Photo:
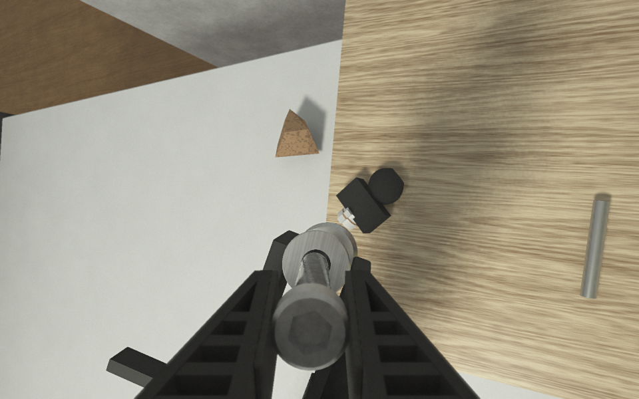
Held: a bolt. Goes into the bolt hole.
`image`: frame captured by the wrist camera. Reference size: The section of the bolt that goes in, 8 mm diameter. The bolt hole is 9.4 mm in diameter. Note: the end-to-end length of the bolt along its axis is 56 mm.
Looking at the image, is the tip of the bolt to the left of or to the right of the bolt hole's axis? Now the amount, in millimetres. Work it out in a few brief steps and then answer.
Leading end at x=314, y=265, bolt hole at x=315, y=264
Gap along the axis ≈ 12.0 mm
Pushed straight in, it lands at x=319, y=260
Its miss has a component of 3.3 px right
Scale that way ≈ 3.17 px/mm
Offset = 3.3 / 3.17 = 1.0 mm
Final answer: 1.0 mm right

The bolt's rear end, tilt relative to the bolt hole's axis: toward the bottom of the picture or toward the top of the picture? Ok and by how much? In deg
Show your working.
Leading end at x=314, y=265
50 mm back along its center line: x=310, y=320
If it were straight, that would be at x=278, y=303
The difference has a component of 17.5 px toward the bottom of the picture
At about 6.02 px/mm, that's 17.5 / 6.02 = 2.9 mm
Its rear end leans asin(2.9 / 50) = 3° that way, so its leading end points toward the top of the picture
Final answer: 3° down

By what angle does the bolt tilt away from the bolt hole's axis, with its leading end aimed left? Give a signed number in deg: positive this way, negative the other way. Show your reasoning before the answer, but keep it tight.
Leading end at x=314, y=265
50 mm back along its center line: x=310, y=320
If it were straight, that would be at x=278, y=303
The difference has a component of 32.3 px right
At about 5.91 px/mm, that's 32.3 / 5.91 = 5.5 mm
Its rear end leans asin(5.5 / 50) = 6° that way, so its leading end points left
Final answer: 6

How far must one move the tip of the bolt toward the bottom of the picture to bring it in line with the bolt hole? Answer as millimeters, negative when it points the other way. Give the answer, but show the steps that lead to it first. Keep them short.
Leading end at x=314, y=265, bolt hole at x=315, y=264
Gap along the axis ≈ 12.0 mm
Pushed straight in, it lands at x=319, y=260
Its miss has a component of 3.7 px toward the top of the picture
Scale that way ≈ 3.2 px/mm
Offset = 3.7 / 3.2 = 1.2 mm
Final answer: 1.2
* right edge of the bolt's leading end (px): x=327, y=265
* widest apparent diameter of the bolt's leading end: 27 px
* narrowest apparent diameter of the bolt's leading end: 26 px
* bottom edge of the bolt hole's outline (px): x=315, y=279
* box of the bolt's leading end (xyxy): [301, 252, 327, 278]
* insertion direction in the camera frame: [0.11, 0.03, 0.99]
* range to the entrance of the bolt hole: 13.4 cm
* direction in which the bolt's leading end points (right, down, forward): [0.00, -0.03, 1.00]
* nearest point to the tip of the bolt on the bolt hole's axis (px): x=310, y=269
